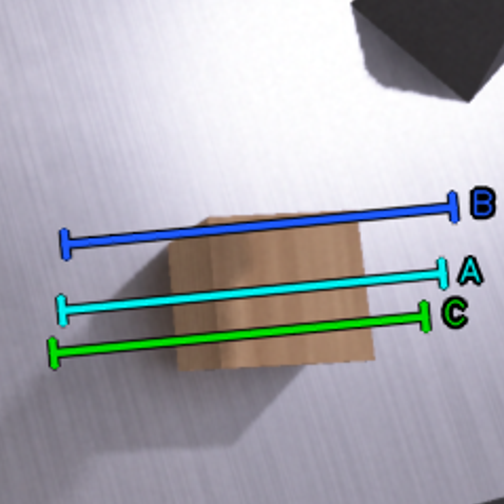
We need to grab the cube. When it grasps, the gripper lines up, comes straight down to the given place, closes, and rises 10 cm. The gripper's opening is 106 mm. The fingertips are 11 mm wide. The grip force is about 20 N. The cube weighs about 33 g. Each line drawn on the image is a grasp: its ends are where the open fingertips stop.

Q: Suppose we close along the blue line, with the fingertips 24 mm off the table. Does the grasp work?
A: Yes
